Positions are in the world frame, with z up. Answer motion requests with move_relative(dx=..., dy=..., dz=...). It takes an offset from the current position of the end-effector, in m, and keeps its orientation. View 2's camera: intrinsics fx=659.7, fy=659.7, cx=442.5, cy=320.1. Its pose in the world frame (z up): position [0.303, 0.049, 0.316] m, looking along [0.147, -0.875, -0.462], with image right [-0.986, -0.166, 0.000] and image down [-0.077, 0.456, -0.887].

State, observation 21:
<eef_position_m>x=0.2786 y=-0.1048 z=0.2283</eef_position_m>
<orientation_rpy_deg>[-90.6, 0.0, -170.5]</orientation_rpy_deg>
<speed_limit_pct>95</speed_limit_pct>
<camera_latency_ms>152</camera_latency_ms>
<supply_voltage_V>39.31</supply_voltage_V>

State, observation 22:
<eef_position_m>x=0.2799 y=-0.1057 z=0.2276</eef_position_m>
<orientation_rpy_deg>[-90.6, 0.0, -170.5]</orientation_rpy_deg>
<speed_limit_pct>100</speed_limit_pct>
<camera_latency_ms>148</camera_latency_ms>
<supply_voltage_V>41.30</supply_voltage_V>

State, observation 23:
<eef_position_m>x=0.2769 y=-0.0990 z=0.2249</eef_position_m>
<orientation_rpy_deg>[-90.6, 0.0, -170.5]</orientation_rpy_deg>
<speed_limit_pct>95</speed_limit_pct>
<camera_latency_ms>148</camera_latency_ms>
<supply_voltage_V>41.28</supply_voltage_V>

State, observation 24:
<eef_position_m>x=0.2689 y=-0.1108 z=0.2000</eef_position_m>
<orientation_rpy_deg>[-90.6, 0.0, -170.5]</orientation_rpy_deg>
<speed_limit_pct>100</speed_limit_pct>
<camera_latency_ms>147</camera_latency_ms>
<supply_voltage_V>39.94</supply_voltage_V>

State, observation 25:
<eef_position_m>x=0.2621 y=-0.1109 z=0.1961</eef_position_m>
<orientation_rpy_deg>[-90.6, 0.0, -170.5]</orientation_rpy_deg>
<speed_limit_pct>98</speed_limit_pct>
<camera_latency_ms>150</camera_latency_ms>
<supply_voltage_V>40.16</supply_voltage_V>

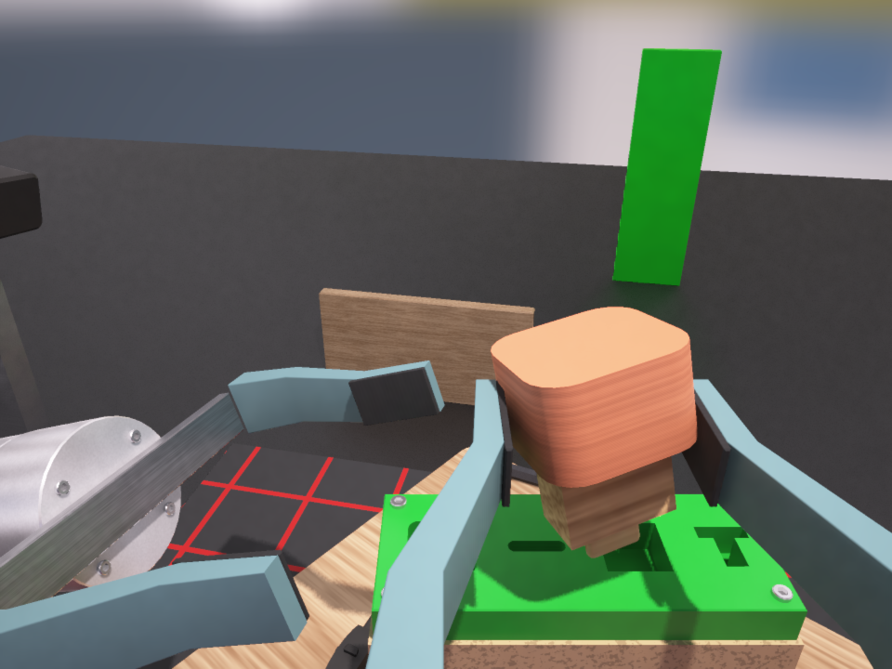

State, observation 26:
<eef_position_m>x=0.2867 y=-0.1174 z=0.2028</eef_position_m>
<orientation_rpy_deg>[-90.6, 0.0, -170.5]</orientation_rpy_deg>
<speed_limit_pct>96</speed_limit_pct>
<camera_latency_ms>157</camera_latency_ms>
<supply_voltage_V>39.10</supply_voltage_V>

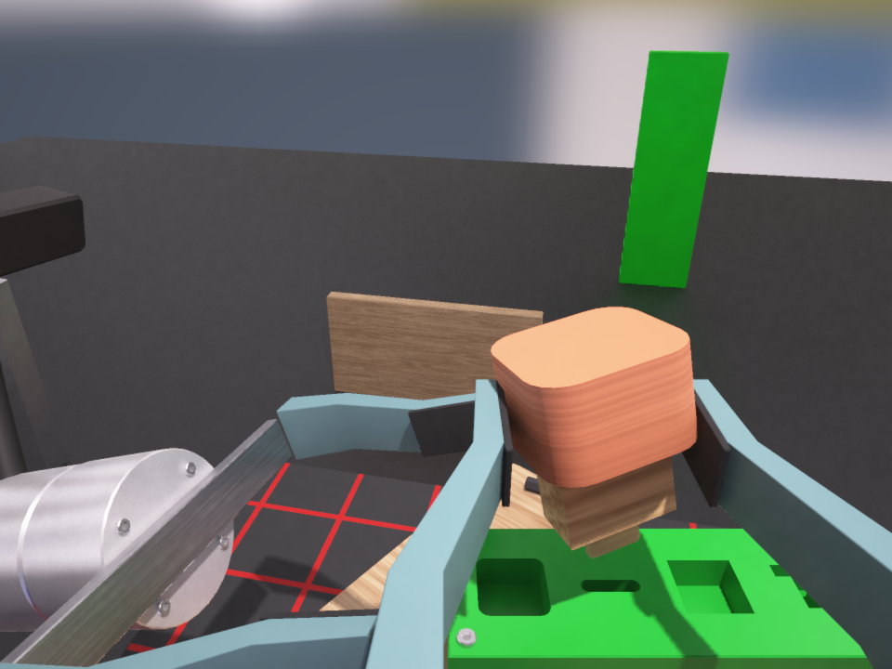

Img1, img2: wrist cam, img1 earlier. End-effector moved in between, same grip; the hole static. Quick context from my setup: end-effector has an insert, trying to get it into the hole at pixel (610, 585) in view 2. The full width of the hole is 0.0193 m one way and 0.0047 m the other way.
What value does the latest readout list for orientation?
[-90.6, 0.0, -170.5]
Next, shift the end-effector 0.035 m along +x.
move_relative(dx=0.0350, dy=0.0000, dz=0.0000)
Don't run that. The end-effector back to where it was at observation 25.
move_relative(dx=-0.0246, dy=0.0065, dz=-0.0067)
